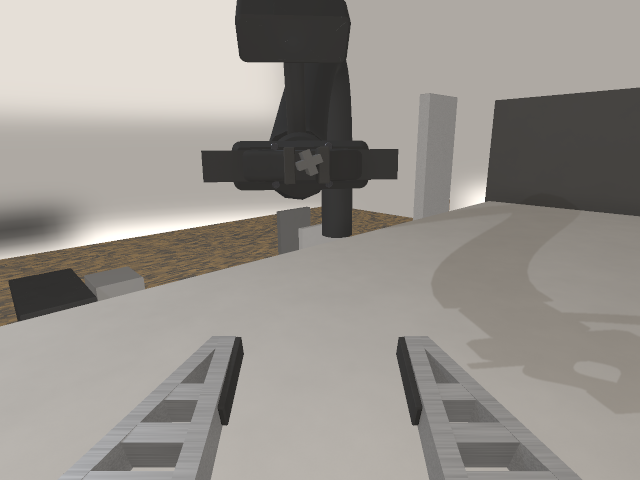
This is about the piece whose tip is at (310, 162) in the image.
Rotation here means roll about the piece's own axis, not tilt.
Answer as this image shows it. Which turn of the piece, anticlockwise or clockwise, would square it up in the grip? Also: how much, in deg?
20° clockwise
